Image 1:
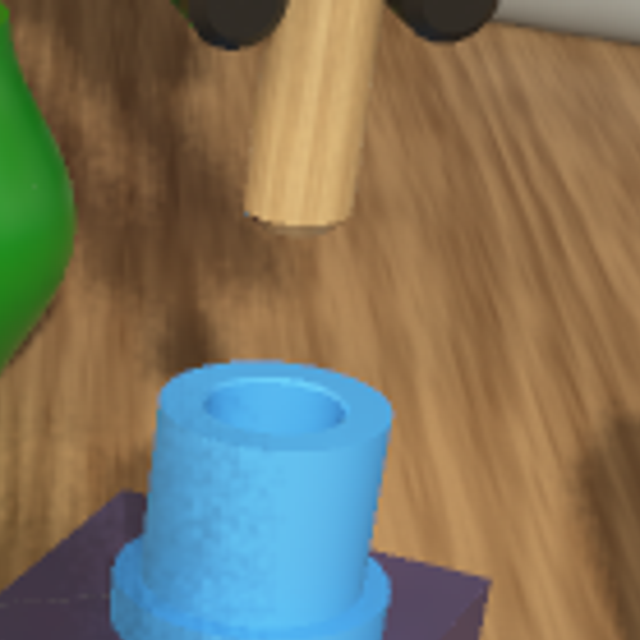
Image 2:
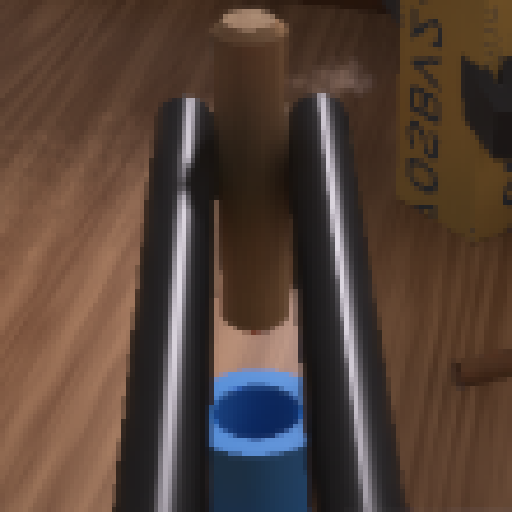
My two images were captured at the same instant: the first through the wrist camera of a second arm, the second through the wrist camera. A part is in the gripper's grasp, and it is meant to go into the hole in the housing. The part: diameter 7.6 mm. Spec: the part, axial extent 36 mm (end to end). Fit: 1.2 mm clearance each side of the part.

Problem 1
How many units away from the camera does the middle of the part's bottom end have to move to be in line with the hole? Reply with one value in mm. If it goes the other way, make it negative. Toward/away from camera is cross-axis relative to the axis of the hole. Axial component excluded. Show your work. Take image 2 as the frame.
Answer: Image 2: bottom at (255, 321), hole at (256, 411)
Image 1: bottom at (295, 224), hole at (275, 405)
Let g be the gap along the axis, d the offset away from image 2's camera, and s the offset to the right in image 2
s ≈ 0.1 mm
In image 2 it looks 9.9 mm out along the axis: 0.81 g + 0.58 d = 9.9
In image 1 it looks 12.3 mm out along the axis: 0.93 g - 0.36 d - 0.12 s = 12.3
Solving: g = 12.9 mm, d = -0.9 mm
So: 0.9
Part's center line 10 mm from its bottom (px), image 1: (315, 77)
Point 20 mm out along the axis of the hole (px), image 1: (314, 125)
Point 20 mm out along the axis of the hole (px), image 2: (253, 262)
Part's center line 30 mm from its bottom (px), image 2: (250, 75)
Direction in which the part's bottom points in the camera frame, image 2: [0.02, 0.88, 0.47]
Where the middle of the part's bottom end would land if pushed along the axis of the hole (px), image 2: (257, 415)
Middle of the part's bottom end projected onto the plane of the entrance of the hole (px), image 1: (270, 400)
